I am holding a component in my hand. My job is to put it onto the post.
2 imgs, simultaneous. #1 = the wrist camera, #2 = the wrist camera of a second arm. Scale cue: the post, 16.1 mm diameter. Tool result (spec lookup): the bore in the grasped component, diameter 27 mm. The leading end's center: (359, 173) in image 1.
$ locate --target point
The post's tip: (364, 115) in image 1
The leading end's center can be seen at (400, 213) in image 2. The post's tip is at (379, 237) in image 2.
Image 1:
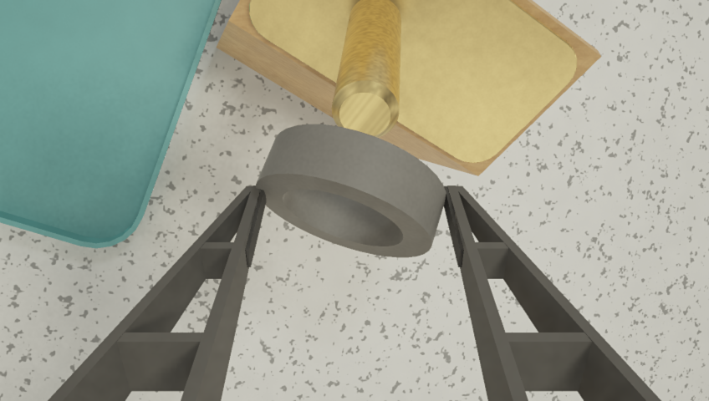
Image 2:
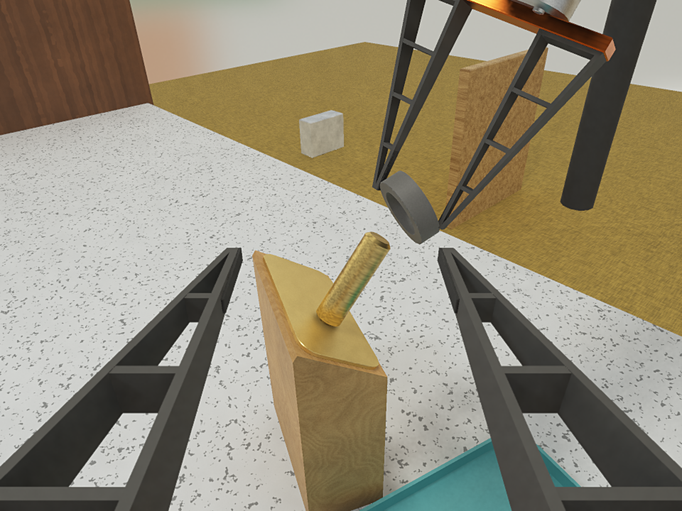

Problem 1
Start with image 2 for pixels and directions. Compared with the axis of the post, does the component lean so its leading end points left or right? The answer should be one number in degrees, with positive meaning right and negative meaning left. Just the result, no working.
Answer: -24

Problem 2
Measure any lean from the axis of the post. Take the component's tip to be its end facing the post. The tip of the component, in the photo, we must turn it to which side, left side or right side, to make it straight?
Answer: right

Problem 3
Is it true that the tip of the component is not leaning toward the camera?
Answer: No

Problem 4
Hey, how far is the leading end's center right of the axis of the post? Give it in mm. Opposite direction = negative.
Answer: 2.0

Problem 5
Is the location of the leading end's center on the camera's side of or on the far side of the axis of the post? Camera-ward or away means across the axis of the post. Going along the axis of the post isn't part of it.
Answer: far side

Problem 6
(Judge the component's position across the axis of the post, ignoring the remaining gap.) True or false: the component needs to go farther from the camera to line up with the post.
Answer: False

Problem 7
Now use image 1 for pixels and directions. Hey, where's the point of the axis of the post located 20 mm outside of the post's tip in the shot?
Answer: (359, 164)

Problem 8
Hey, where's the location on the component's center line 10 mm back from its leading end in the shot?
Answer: (344, 213)

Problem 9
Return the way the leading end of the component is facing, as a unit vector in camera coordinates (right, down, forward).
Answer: [0.32, -0.88, 0.35]

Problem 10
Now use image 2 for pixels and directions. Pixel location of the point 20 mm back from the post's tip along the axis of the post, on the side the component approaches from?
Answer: (400, 206)

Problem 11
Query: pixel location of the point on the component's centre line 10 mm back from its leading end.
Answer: (415, 203)

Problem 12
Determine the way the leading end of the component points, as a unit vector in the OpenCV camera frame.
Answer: [-0.84, 0.54, -0.06]

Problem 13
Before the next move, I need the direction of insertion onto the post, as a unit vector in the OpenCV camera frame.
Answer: [-0.51, 0.81, 0.31]

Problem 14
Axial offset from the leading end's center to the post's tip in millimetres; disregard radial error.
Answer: 16.0 mm

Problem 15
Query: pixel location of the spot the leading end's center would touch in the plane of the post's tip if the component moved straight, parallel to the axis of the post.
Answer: (384, 238)

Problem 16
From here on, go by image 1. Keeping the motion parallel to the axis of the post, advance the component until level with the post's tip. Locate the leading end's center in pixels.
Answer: (363, 133)

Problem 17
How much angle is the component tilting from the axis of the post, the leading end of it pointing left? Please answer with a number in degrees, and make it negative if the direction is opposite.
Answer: -13

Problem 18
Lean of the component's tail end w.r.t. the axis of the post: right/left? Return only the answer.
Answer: left

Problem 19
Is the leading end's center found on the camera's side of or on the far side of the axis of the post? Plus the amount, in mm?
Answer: far side, 5.1 mm

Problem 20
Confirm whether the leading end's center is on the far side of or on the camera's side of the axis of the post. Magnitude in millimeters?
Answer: far side, 5.1 mm
